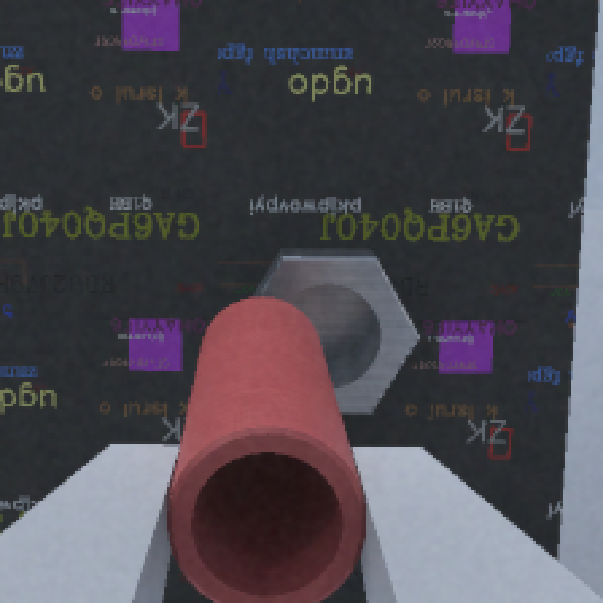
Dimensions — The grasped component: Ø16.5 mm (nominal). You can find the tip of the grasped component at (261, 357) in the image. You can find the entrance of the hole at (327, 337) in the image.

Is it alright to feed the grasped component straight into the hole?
No. Move the grasped component 1.02 cm right and 0.30 cm down in the image. Then push it straight in.
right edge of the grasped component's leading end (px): (322, 357)
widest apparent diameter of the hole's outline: 107 px
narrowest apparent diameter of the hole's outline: 103 px
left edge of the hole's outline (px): (274, 337)
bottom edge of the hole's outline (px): (326, 388)
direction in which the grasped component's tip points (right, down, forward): [-0.01, -0.23, 0.97]

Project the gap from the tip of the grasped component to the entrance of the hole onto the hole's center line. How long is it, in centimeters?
Hard to tell when looking along the axis: about 2.10 to 4.10 cm. A side view would settle it.
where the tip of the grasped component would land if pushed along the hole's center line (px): (262, 318)
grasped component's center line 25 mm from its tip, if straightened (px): (259, 406)
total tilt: 2 deg
